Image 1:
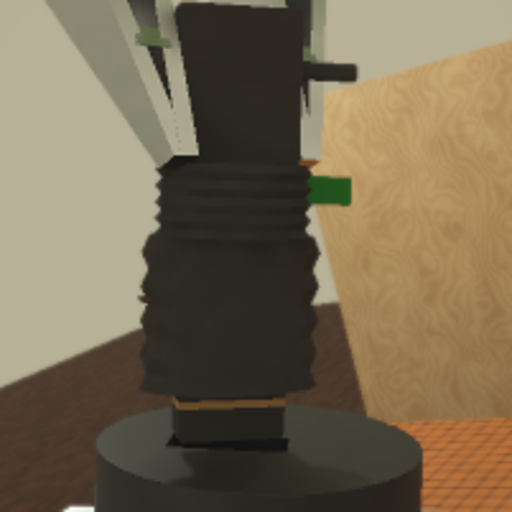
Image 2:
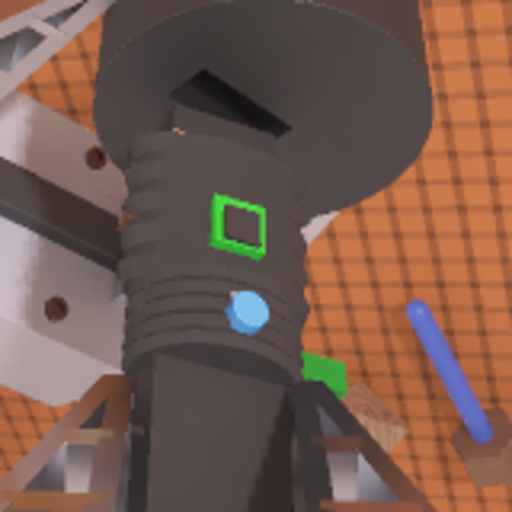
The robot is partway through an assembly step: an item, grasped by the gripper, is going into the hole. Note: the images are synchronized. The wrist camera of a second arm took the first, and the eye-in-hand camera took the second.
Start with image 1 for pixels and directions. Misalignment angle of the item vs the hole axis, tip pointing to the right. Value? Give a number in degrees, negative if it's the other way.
0
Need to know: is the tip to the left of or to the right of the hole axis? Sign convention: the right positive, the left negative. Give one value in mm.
-0.2
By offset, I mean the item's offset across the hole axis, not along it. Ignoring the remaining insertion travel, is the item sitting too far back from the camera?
No.
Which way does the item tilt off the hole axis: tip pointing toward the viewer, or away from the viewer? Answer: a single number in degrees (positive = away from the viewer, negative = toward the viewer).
0
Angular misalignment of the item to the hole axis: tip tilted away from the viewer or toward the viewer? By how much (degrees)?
0°
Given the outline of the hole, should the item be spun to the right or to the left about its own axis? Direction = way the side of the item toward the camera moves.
Left
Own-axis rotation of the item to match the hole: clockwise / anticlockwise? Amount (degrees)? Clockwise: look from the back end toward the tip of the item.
Clockwise, 19°
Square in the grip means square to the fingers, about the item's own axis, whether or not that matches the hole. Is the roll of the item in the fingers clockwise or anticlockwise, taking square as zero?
Clockwise
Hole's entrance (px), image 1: (228, 442)
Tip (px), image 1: (227, 435)
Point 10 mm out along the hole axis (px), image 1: (230, 378)
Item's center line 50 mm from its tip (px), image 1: (236, 103)
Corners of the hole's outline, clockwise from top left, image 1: (173, 432), (289, 438), (286, 452), (165, 446)
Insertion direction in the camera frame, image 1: [-0.03, 1.00, 0.06]
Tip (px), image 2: (218, 130)
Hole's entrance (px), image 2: (231, 111)
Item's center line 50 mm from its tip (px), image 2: (211, 450)
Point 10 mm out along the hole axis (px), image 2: (230, 164)
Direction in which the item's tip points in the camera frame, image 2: [0.03, -0.70, 0.71]
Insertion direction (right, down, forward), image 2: [0.03, -0.70, 0.71]
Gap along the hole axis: 1.9 mm
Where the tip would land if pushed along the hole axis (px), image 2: (218, 120)
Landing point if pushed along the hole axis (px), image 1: (227, 447)
